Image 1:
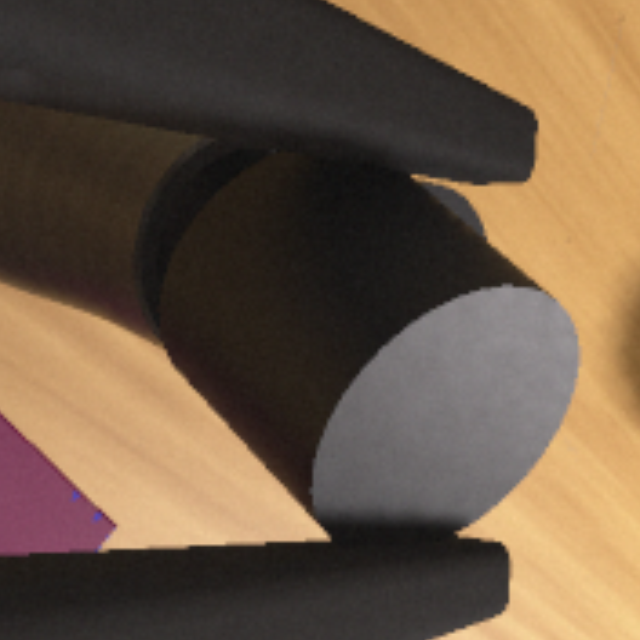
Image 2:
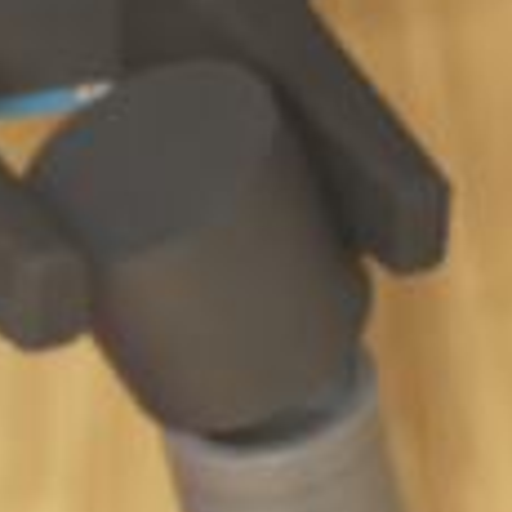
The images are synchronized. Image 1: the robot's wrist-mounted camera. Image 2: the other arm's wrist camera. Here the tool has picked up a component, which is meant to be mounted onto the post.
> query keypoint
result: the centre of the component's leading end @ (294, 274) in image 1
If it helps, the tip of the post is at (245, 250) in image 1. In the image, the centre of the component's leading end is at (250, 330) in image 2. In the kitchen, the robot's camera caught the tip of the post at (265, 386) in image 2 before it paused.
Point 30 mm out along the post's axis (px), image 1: (441, 334)
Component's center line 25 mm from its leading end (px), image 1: (438, 413)
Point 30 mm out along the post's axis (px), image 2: (215, 167)
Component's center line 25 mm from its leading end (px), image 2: (152, 174)
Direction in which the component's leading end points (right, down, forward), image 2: [0.34, 0.67, 0.66]
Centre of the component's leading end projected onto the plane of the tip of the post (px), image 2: (263, 387)
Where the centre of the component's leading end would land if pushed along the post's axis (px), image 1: (244, 252)
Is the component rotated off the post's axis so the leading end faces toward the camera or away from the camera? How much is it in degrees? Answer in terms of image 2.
Away, 5.1°
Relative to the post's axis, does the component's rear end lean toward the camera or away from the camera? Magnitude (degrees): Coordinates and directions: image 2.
Toward, 5.1°
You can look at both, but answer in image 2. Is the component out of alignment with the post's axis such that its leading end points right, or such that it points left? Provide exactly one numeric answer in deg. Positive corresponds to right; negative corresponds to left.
14.8
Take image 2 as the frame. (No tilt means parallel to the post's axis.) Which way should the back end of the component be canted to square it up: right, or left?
It should be canted right.
